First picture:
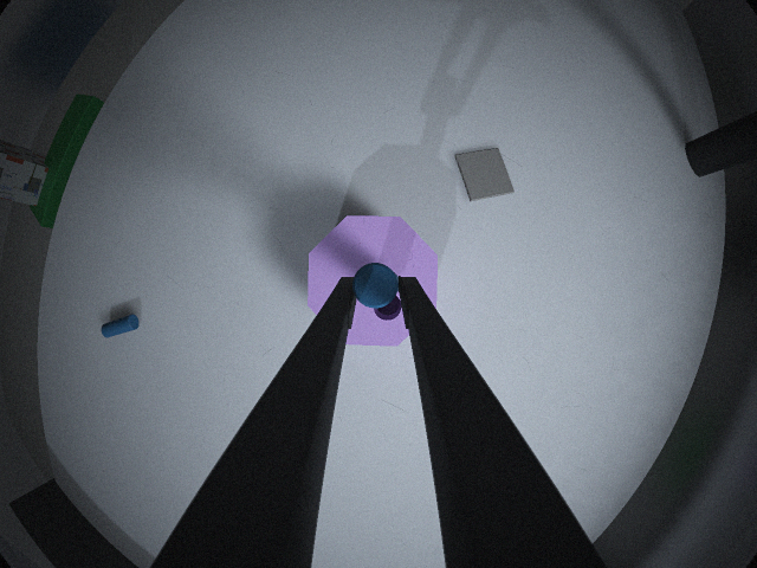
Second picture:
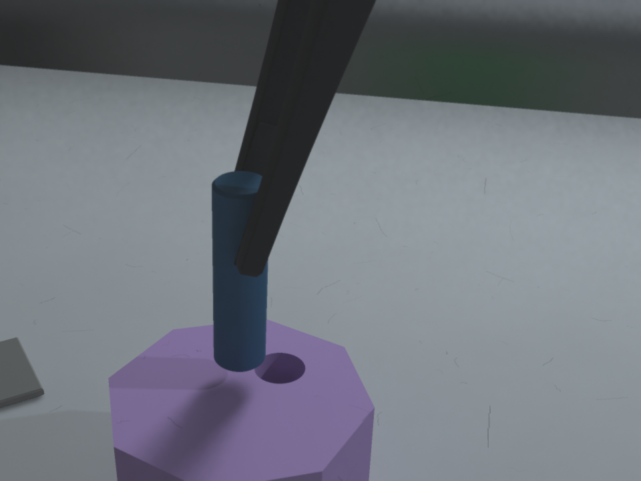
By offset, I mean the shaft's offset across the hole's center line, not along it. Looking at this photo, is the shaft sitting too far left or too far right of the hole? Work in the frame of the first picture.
It's sitting too far left.
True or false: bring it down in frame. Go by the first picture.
True
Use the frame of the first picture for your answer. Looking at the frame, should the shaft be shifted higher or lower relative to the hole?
Lower
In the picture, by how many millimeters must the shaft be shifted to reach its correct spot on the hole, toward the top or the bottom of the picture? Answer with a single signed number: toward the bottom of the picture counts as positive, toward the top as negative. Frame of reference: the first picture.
+11.7 mm
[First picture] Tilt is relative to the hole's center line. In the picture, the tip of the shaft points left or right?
right
